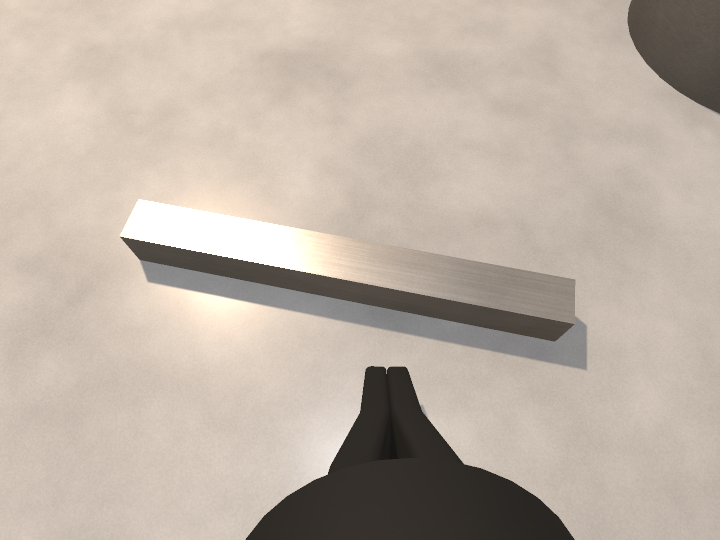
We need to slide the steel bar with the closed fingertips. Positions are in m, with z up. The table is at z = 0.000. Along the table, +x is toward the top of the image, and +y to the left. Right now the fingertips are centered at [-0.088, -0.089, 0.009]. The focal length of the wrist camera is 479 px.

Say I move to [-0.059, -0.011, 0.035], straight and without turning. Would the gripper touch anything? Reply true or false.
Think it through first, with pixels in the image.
Path of the gripper's tip: [386, 394] to [166, 294]
Height above the table: 0.009 m to 0.035 m
Nothing is in the way.
Answer: false
